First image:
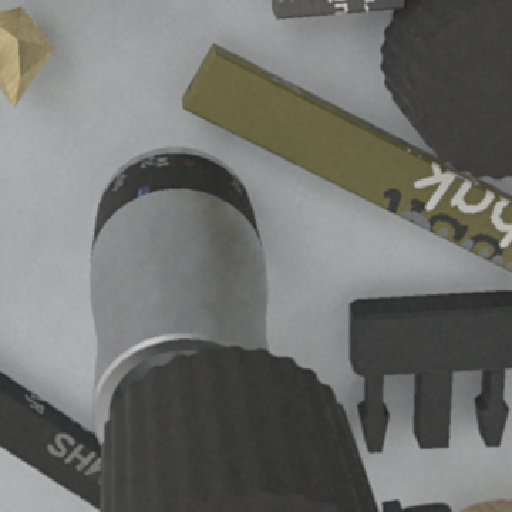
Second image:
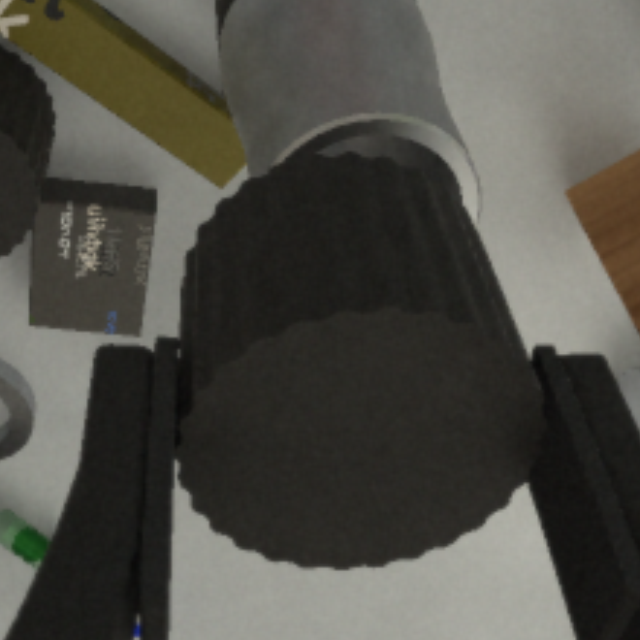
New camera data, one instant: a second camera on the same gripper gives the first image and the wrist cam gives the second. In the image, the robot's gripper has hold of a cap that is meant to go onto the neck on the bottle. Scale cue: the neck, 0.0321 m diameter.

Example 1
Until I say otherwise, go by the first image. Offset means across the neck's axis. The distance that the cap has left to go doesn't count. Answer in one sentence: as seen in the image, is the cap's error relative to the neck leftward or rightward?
Its error is rightward.
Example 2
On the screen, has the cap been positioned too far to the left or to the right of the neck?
It has been positioned too far to the right.
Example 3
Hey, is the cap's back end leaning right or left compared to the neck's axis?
Right
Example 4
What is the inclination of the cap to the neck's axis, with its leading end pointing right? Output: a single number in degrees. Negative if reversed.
-2
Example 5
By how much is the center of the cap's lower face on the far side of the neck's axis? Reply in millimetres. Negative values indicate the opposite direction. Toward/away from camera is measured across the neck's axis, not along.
-2.7
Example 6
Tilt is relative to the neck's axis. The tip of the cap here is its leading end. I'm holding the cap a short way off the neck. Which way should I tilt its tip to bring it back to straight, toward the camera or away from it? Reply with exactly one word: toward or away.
away
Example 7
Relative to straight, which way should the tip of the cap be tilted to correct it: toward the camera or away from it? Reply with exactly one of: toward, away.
away
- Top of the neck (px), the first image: (185, 416)
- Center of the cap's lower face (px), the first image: (225, 449)
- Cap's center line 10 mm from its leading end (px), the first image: (232, 495)
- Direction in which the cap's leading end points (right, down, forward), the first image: [0.00, -0.42, 0.91]
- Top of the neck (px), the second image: (369, 217)
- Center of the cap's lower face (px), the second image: (334, 287)
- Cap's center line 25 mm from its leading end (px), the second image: (358, 424)
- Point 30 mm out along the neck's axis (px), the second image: (409, 369)
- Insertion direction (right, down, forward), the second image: [-0.05, -0.56, 0.83]
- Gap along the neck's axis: 12.6 mm
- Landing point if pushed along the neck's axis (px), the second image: (323, 229)
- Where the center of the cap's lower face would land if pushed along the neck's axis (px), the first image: (220, 401)
